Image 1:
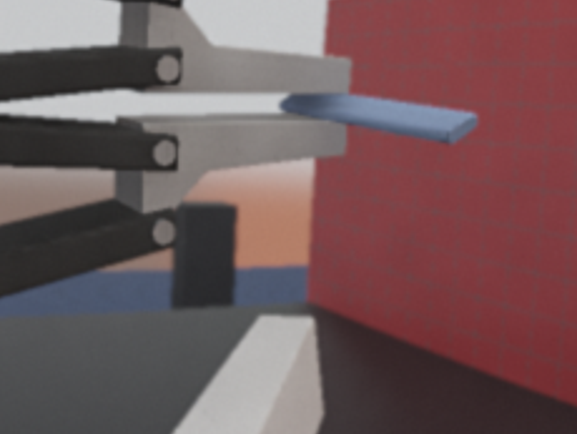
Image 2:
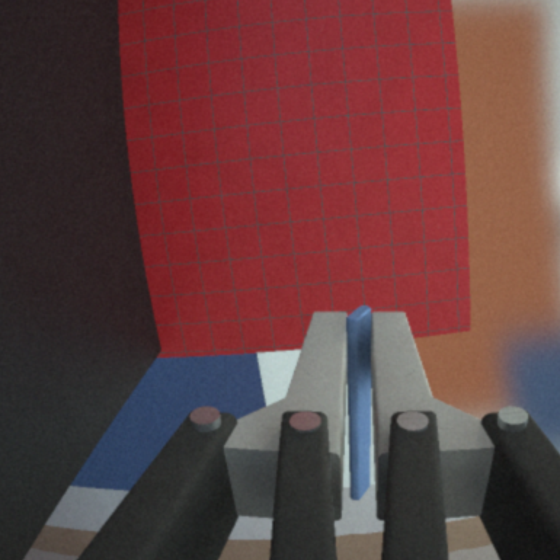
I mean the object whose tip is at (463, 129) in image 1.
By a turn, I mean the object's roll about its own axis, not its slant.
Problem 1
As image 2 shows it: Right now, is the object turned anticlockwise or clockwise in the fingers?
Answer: Clockwise
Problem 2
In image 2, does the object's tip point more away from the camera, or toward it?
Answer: Away
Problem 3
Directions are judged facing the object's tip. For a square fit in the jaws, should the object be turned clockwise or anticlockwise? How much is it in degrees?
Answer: Clockwise, 28°
